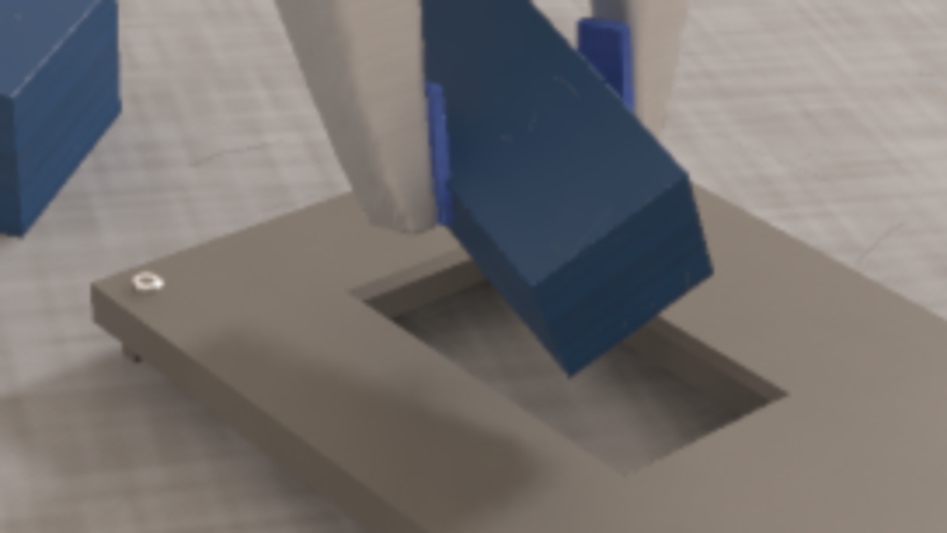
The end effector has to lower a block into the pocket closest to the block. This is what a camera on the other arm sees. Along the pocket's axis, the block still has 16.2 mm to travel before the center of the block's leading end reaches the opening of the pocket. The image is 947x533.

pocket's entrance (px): [563, 341]
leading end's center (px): [545, 213]
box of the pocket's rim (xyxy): [360, 234, 775, 467]
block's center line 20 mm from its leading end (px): [511, 124]
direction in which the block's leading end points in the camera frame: [0.26, 0.32, 0.91]
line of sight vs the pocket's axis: 59 degrees
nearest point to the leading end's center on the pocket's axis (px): [578, 234]
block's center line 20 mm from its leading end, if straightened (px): [563, 69]
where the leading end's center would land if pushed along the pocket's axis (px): [532, 320]
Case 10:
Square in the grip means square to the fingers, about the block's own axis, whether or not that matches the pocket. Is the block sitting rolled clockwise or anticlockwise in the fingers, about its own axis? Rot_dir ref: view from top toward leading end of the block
clockwise
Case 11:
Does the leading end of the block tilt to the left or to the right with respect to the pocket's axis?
right
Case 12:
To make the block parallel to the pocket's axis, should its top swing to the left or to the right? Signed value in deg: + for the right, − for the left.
16
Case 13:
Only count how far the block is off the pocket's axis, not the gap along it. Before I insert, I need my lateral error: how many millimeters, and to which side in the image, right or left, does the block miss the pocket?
4.6 mm, left
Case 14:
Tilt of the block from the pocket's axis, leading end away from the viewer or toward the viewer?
away
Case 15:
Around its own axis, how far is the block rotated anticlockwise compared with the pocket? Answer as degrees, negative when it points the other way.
-12
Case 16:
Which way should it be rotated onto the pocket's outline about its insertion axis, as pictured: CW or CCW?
CCW
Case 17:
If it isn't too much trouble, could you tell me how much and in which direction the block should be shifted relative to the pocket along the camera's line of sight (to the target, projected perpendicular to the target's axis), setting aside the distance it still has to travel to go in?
4.6 mm toward the camera
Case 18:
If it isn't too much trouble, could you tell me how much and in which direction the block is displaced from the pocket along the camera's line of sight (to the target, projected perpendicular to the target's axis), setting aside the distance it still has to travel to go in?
4.6 mm away from the camera
